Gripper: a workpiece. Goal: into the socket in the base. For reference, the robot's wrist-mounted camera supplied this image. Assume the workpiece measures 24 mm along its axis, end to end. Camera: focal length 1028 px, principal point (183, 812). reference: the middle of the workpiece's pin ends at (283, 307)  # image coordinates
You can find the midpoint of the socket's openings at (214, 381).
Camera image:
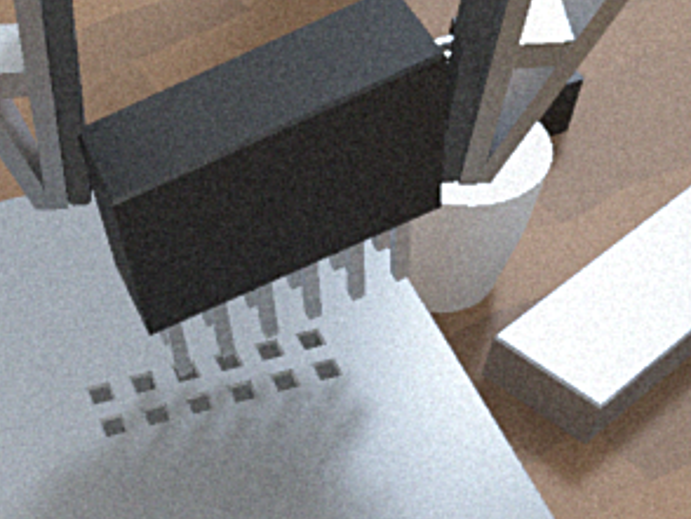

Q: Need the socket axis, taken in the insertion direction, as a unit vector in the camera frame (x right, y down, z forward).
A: [0.02, 0.42, 0.91]
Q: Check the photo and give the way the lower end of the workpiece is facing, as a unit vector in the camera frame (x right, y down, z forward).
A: [0.19, 0.35, 0.92]
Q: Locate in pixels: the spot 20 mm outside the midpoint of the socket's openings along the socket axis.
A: (214, 214)
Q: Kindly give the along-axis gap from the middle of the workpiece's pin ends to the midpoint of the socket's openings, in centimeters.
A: 0.57
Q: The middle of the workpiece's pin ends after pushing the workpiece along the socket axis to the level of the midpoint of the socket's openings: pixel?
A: (279, 350)
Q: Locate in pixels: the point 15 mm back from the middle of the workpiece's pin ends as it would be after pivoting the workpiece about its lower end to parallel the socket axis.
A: (293, 173)
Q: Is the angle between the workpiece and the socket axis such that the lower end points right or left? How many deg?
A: 9.7 degrees right
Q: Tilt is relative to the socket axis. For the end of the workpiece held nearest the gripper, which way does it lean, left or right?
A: left
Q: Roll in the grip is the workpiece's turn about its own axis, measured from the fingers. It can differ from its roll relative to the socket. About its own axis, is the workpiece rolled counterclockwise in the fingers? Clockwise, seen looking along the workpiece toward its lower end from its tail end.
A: yes
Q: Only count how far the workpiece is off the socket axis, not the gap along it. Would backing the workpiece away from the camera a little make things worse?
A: Yes
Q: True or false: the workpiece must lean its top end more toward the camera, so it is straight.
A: False
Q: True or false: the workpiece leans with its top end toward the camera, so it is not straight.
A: True
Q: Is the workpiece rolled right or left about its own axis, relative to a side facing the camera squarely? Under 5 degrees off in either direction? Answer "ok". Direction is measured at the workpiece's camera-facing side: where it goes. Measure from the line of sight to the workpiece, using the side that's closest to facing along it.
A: right
